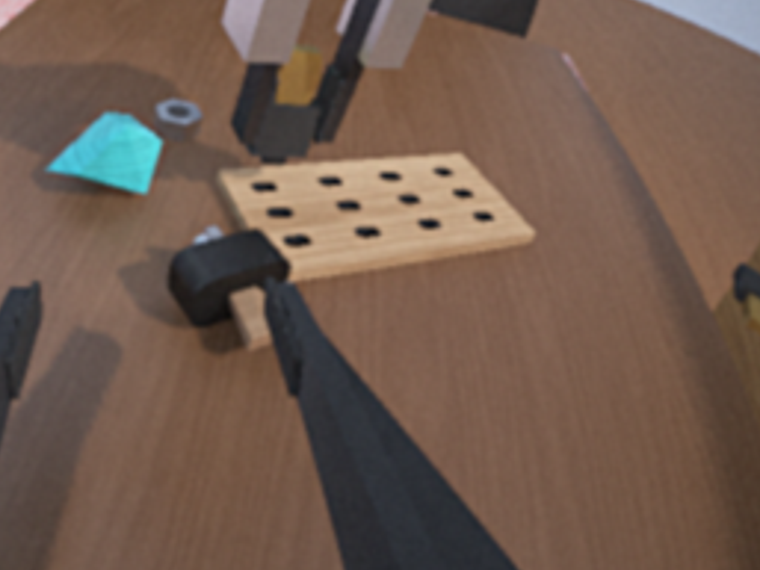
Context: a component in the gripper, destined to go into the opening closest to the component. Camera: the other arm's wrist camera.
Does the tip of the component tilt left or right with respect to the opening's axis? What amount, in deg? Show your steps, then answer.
Tip at [272, 161]
30 mm back along its center line: [290, 96]
If it were straight, that would be at [287, 95]
The difference has a component of 3.4 px right
At about 2.67 px/mm, that's 3.4 / 2.67 = 1.3 mm
Its top leans asin(1.3 / 30) = 2° that way, so its tip points left
So: Left, 2°
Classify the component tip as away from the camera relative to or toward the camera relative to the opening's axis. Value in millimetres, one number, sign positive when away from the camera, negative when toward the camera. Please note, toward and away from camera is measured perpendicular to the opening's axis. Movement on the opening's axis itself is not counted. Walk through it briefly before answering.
Tip at [272, 161], opening at [264, 186]
Gap along the axis ≈ 11.4 mm
Pushed straight in, it lands at [267, 184]
Its miss has a component of 3.0 px away from the camera
Scale that way ≈ 1.4 px/mm
Offset = 3.0 / 1.4 = 2.1 mm
So: 2.1
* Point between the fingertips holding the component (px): [281, 135]
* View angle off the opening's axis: 55°
